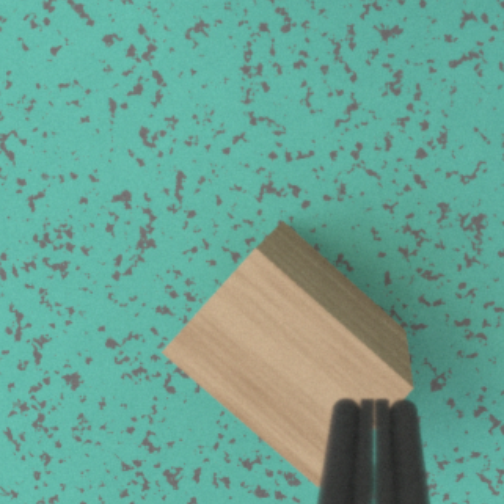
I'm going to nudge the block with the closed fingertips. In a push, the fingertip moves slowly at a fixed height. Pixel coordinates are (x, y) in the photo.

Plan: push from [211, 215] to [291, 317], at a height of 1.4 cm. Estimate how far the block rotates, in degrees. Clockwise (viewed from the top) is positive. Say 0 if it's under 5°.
0
